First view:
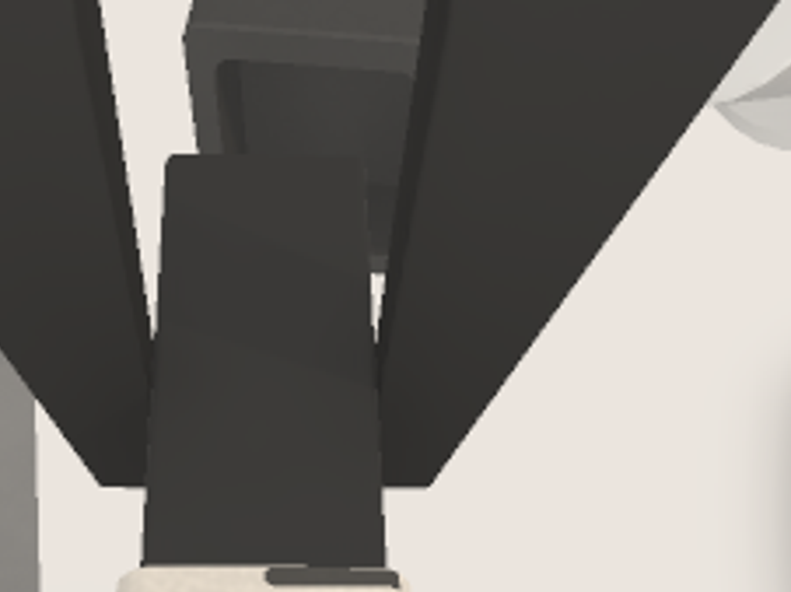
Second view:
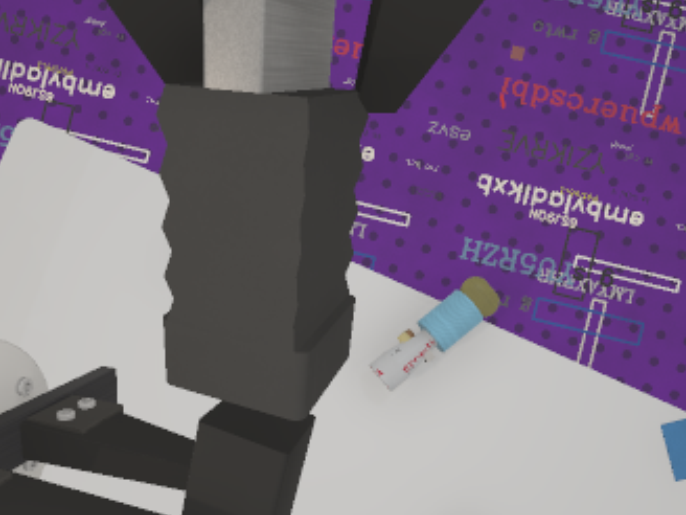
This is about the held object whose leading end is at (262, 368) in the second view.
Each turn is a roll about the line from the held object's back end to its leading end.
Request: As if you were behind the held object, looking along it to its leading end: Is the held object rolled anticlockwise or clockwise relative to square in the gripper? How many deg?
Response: 23° clockwise
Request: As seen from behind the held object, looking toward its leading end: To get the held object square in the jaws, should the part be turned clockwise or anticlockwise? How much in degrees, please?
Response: 23° anticlockwise
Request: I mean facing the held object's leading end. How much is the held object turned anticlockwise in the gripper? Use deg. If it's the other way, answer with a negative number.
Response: 23
